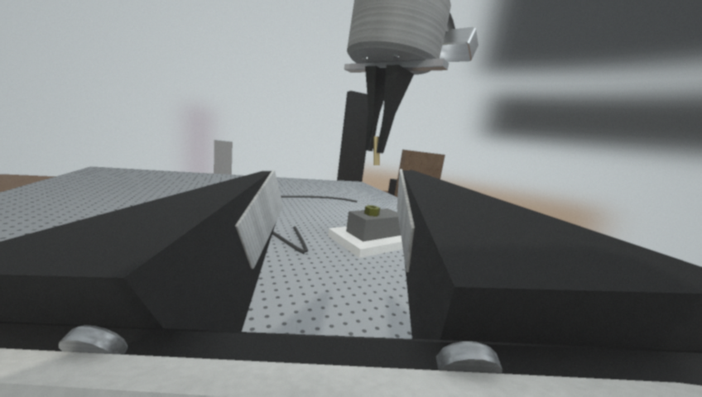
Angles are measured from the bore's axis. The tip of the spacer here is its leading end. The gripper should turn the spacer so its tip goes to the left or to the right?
So the tip goes to the left.
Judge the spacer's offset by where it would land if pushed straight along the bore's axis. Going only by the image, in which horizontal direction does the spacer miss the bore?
Leftward
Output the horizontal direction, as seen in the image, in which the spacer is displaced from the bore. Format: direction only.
left
